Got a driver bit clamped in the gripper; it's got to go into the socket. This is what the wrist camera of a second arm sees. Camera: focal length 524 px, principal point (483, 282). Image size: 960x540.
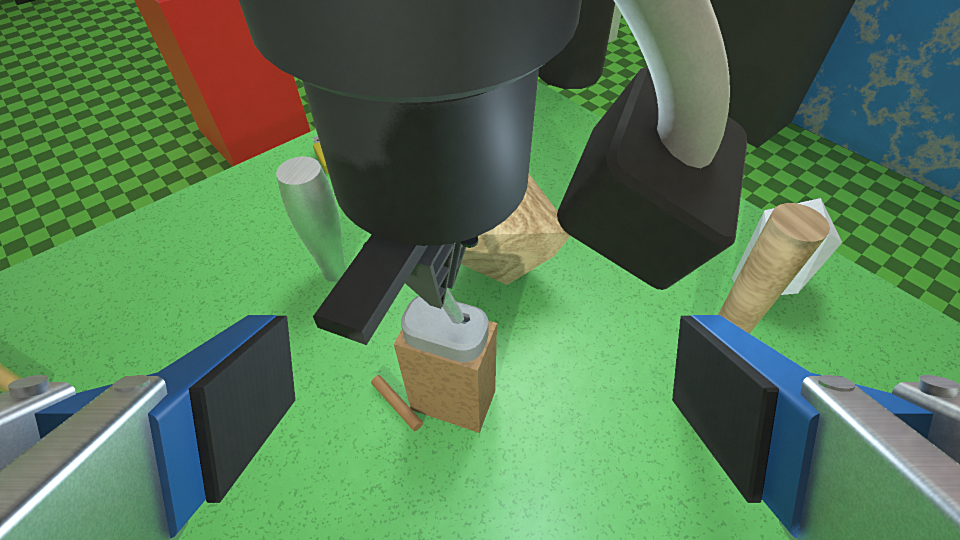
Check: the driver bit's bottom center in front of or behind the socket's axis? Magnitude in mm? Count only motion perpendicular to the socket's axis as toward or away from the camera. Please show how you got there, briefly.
Bottom at (458, 318), socket at (463, 318)
Gap along the axis ≈ 7.4 mm
Pushed straight in, it lands at (458, 328)
Its miss has a component of 9.4 px toward the viewer
Scale that way ≈ 1.85 px/mm
Offset = 9.4 / 1.85 = 5.1 mm
So: in front, 5.1 mm

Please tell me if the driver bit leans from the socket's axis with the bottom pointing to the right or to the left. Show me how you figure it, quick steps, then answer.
Bottom at (458, 318)
10 mm back along its center line: (452, 308)
If it were straight, that would be at (457, 305)
The difference has a component of 5.4 px to the left
At about 2.4 px/mm, that's 5.4 / 2.4 = 2.3 mm
Its top leans asin(2.3 / 10) = 13° that way, so its bottom points to the right
So: right

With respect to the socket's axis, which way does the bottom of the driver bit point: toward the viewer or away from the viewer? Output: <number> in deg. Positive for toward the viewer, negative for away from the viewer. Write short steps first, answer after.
Bottom at (458, 318)
10 mm back along its center line: (452, 308)
If it were straight, that would be at (457, 305)
The difference has a component of 2.9 px toward the viewer
At about 1.93 px/mm, that's 2.9 / 1.93 = 1.5 mm
Its top leans asin(1.5 / 10) = 9° that way, so its bottom points away from the viewer
So: -9

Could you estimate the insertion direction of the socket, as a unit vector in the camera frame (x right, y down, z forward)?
[0.01, 0.62, 0.78]

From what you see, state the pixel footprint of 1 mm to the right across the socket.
2.2

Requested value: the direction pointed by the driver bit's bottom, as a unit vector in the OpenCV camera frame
[0.22, 0.47, 0.86]
